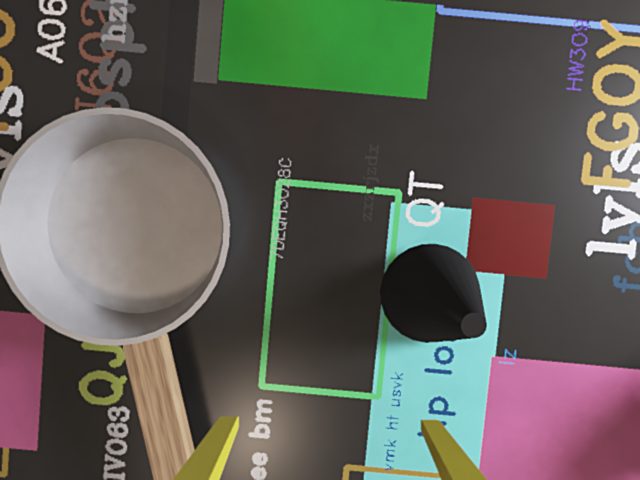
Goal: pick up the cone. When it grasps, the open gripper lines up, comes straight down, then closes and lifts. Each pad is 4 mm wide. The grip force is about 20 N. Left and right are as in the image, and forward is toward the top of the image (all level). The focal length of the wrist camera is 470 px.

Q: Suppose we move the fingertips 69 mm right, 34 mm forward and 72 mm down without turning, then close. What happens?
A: It slips out as the fingers close.

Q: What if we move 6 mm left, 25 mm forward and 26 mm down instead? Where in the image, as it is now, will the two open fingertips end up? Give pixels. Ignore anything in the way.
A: [234, 334] and [393, 337]

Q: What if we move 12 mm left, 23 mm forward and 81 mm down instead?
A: [242, 310] and [366, 312]

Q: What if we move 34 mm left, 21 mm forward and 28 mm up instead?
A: [106, 393] and [326, 396]
